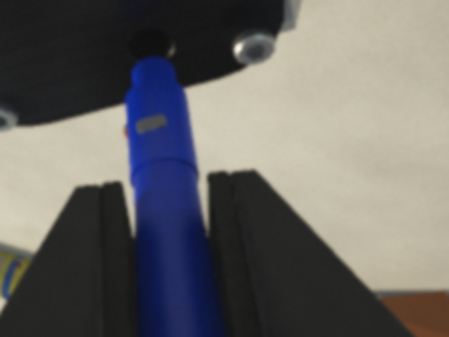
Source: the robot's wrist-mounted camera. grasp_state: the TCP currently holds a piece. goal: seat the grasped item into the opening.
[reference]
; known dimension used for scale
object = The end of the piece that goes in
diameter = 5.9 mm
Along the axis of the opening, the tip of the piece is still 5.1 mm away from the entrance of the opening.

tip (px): (153, 71)
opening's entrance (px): (150, 47)
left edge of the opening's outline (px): (127, 49)
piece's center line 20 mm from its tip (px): (166, 192)
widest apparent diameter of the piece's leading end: 42 px
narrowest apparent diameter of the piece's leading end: 30 px
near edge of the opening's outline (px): (148, 29)
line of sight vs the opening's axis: 42 degrees
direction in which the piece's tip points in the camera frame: [-0.02, -0.72, 0.70]
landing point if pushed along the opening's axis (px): (150, 47)

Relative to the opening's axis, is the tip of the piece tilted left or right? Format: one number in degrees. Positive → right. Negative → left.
0

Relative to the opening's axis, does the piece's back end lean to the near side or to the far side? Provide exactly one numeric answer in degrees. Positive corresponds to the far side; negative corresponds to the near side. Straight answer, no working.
0

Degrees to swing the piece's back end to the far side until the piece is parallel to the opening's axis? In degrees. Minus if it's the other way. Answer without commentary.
0
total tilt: 0 degrees
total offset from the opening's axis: 0.0 mm
